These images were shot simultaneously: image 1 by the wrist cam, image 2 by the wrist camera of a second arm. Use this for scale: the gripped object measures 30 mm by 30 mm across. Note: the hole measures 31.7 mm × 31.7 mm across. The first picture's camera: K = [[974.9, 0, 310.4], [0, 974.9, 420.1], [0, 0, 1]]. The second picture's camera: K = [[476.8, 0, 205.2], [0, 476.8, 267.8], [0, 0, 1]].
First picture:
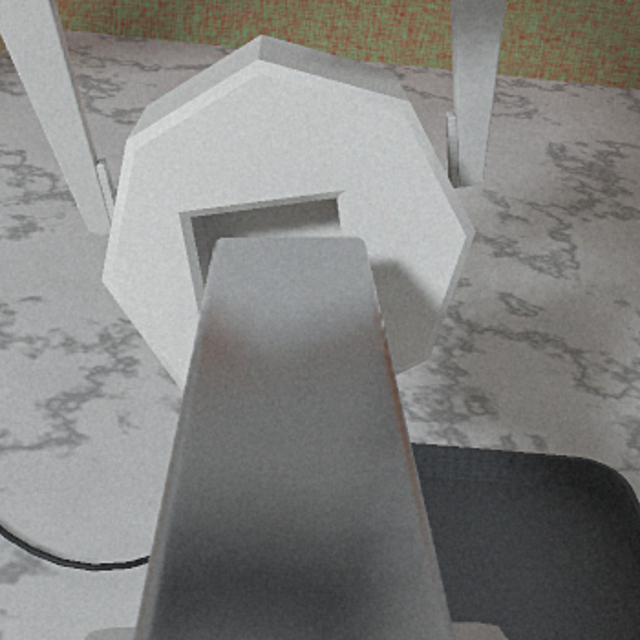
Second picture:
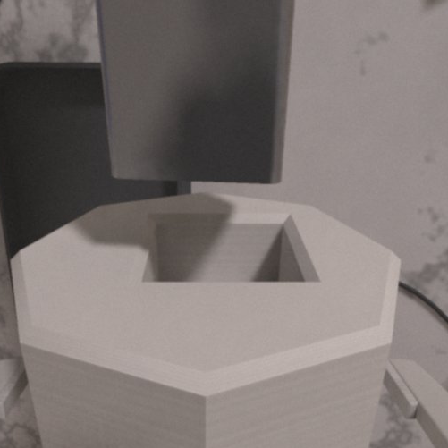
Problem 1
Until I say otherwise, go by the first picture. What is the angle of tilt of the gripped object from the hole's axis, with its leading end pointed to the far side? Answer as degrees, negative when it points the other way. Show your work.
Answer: Leading end at (290, 308)
50 mm back along its center line: (291, 427)
If it were straight, that would be at (292, 432)
The difference has a component of 4.6 px to the near side
At about 5.49 px/mm, that's 4.6 / 5.49 = 0.8 mm
Its back end leans asin(0.8 / 50) = 1° that way, so its leading end points to the far side
=> 1
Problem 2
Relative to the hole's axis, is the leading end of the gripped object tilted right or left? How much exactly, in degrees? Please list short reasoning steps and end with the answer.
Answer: Leading end at (290, 308)
50 mm back along its center line: (291, 427)
If it were straight, that would be at (292, 432)
The difference has a component of 0.3 px left
At about 6.34 px/mm, that's 0.3 / 6.34 = 0.0 mm
Its back end leans asin(0.0 / 50) = 0° that way
=> 0 degrees
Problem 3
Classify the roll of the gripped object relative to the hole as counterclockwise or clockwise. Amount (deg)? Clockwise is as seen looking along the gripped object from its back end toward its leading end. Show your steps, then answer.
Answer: Across its leading end, its midline runs from (216, 309) to (364, 308)
Matched to the hole, that would run from (217, 318) to (364, 299)
So it's rolled about 7° clockwise
=> Clockwise, 7 degrees
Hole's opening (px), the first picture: (274, 280)
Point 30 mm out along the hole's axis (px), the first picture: (272, 336)
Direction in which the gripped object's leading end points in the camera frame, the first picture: [-0.02, -0.48, 0.88]
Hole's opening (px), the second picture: (221, 242)
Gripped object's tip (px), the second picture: (204, 157)
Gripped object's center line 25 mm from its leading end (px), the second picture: (204, 15)
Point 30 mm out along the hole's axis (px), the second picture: (223, 97)
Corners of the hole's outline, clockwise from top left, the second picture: (155, 216), (283, 216), (308, 277), (139, 277)
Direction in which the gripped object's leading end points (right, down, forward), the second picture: [0.00, 0.88, 0.47]
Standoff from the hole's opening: 18.7 mm
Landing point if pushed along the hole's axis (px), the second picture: (204, 243)
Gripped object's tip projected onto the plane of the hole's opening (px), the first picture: (290, 275)
